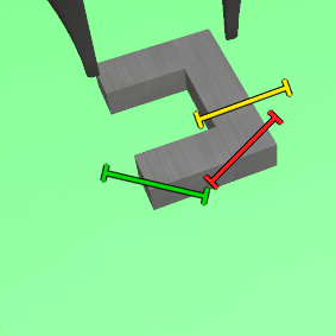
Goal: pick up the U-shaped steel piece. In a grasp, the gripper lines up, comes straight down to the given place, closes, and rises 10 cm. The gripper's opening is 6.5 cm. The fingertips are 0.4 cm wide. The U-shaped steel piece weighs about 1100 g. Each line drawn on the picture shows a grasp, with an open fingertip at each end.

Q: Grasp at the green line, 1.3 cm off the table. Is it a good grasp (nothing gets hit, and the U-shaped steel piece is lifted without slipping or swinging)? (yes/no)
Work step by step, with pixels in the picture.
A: Open fingertips: (105, 172) and (205, 196)
Way in: clear.
The fingers overlap it by 0.8 cm from their tips.
They meet a corner or a slope.
That's too steep for friction to hold.
Answer: no
